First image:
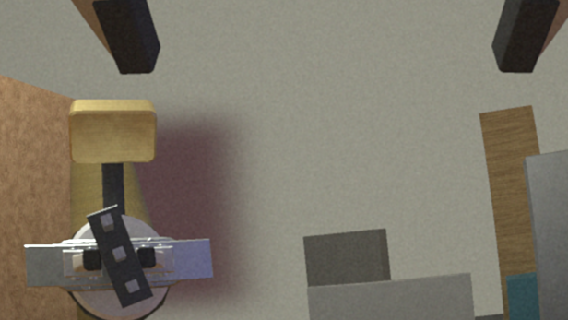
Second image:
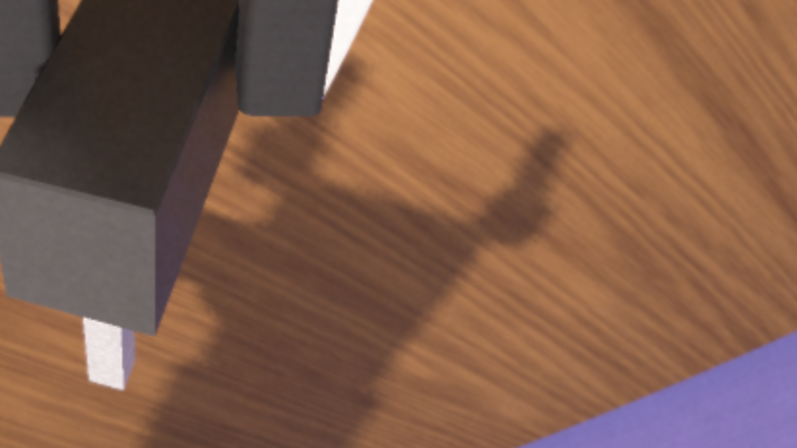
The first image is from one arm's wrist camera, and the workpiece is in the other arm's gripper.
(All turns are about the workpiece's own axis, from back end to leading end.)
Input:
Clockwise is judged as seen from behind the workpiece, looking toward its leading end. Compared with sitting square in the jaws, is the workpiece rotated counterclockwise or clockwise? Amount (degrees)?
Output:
clockwise, 17.9 degrees
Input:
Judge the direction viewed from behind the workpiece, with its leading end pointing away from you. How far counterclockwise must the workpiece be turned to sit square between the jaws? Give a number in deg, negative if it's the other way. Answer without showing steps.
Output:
17.9
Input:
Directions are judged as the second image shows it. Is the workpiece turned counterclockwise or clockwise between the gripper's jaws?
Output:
clockwise
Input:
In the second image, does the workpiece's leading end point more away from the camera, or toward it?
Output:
away
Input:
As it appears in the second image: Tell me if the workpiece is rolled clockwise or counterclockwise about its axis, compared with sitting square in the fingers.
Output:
clockwise
